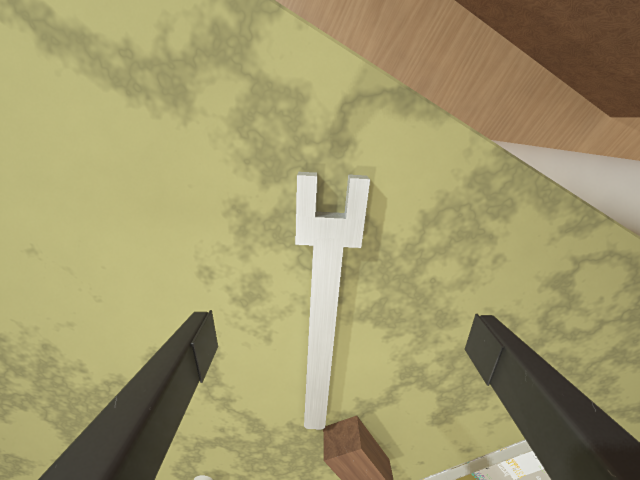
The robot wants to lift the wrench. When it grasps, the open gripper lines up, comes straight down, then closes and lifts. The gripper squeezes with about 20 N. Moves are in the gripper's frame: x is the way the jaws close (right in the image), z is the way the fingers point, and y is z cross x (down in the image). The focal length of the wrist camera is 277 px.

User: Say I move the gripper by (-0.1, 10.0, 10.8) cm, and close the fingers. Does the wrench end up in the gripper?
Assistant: Yes.

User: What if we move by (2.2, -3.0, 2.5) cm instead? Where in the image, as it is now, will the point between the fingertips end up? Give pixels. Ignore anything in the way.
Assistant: (396, 228)

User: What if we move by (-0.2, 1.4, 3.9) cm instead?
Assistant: (331, 297)

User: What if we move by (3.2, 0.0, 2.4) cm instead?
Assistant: (410, 293)

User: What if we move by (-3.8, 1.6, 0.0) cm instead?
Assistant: (241, 360)
